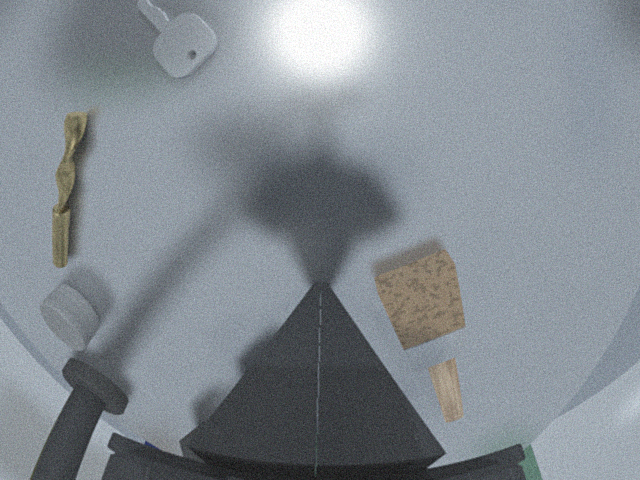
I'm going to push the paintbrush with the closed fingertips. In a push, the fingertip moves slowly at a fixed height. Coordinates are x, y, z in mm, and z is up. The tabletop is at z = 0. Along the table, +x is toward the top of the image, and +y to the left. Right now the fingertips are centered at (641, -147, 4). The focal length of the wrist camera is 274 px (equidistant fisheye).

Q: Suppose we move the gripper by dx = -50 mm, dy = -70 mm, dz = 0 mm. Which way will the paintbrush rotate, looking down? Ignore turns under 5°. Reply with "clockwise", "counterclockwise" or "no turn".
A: clockwise

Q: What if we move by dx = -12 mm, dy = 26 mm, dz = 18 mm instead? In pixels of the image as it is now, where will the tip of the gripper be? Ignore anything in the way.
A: (261, 340)

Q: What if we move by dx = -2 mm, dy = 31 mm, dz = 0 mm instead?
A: (257, 296)
